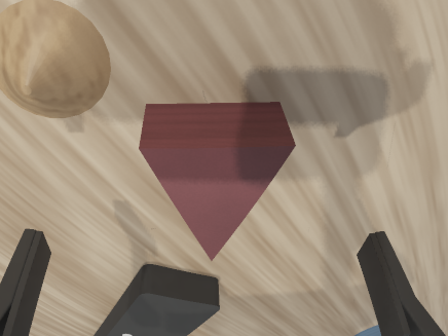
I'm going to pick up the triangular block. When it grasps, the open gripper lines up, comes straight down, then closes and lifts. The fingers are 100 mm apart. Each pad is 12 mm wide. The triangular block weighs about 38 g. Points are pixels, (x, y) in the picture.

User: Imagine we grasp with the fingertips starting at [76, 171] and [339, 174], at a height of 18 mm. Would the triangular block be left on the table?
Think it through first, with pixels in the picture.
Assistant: Way in: clear.
The fingers overlap it by 8 mm from their tips.
Width at the pads: 38 mm
Once gripped, the pads press on it about 20° from head-on.
Weight: about 38 g
Center of mass: [214, 170], 1 mm horizontally from the middle of where it's gripped
The pads can hold that.
Answer: No.
